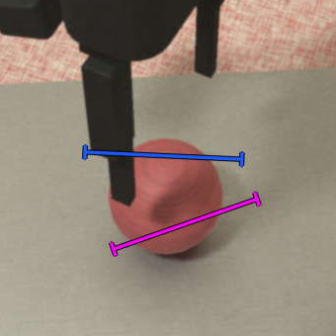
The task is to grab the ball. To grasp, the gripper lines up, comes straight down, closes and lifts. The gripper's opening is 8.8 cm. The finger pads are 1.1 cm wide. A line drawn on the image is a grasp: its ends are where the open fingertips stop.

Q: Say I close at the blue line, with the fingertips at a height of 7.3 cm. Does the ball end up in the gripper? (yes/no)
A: no
